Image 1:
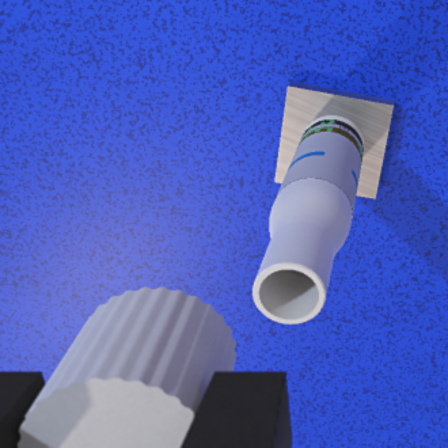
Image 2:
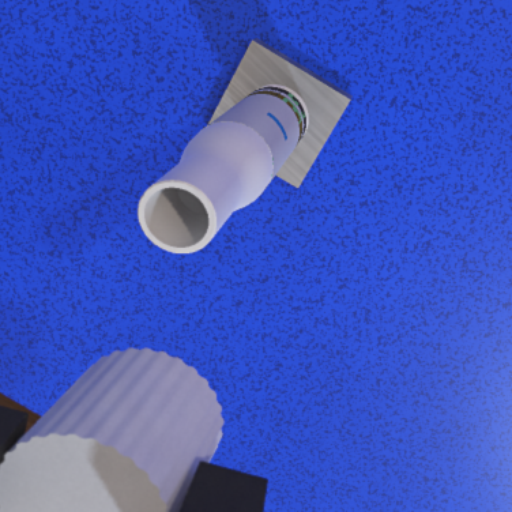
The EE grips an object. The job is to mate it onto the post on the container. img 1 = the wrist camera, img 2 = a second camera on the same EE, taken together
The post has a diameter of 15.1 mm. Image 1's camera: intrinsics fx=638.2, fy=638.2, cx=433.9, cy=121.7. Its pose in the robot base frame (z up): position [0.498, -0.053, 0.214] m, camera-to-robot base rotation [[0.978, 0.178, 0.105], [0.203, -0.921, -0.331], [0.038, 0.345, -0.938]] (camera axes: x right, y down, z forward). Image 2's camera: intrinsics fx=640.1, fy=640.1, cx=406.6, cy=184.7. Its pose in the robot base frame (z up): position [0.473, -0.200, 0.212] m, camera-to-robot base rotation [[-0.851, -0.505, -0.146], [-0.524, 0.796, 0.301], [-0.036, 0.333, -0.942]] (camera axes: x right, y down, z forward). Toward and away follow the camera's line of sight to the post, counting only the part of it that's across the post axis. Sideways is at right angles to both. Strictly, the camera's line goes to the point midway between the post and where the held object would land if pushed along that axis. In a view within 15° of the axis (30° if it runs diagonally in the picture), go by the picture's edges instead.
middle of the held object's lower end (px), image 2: [151, 412]

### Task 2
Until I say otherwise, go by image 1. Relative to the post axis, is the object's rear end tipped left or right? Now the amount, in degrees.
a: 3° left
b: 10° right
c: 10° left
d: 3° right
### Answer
d

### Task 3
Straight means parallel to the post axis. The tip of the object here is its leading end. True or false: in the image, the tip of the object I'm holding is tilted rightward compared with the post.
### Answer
False
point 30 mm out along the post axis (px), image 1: [256, 405]
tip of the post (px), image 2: [176, 218]
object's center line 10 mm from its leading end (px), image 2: [115, 460]

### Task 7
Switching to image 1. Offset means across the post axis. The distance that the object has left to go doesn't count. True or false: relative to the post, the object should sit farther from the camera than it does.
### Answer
True

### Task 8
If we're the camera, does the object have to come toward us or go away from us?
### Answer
away from us
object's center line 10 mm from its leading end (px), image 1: [137, 400]
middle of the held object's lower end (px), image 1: [160, 350]
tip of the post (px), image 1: [289, 294]
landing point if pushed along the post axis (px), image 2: [220, 300]
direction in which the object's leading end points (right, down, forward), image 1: [-0.10, -0.34, 0.93]
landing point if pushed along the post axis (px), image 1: [221, 236]
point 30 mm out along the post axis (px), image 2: [98, 297]
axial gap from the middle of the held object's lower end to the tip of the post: 33.3 mm
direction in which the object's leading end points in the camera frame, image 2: [0.09, -0.31, 0.95]

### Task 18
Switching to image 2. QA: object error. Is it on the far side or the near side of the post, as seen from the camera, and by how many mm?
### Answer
Far side, 9.4 mm

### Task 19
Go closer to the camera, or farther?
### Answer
Closer.
